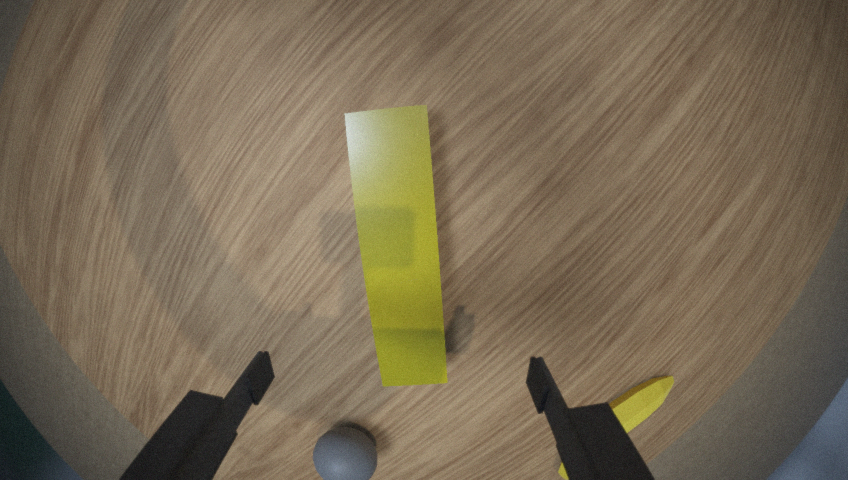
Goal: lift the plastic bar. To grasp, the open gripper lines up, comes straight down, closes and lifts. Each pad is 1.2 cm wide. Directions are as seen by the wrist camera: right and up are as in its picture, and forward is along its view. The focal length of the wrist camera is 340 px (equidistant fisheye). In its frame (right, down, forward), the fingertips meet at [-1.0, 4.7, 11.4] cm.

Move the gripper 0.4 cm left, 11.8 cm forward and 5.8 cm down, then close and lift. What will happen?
The fingers miss it, and close on air.
